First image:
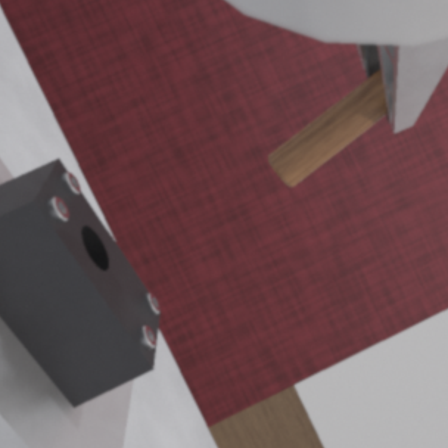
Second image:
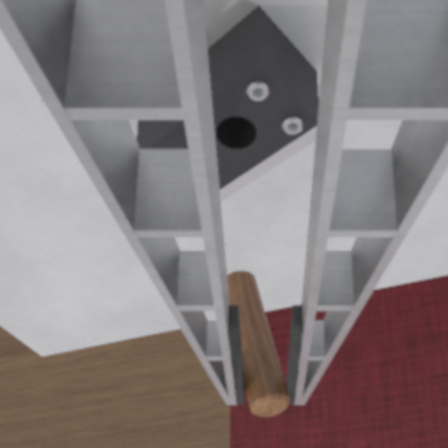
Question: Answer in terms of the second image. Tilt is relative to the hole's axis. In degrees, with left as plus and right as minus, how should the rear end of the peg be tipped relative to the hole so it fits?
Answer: +11.4°

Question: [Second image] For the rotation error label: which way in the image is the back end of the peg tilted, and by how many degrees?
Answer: Right, 11.4°

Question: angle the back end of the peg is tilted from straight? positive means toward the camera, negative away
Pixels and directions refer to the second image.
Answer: +6.3°

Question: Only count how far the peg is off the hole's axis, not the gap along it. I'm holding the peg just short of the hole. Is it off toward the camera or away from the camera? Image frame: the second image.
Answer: It's off away from the camera.

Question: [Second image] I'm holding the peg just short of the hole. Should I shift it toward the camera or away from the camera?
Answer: I should shift it toward the camera.

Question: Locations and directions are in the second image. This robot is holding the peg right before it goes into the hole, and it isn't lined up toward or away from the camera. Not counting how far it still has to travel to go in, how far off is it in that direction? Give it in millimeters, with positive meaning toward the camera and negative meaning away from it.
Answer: -6 mm
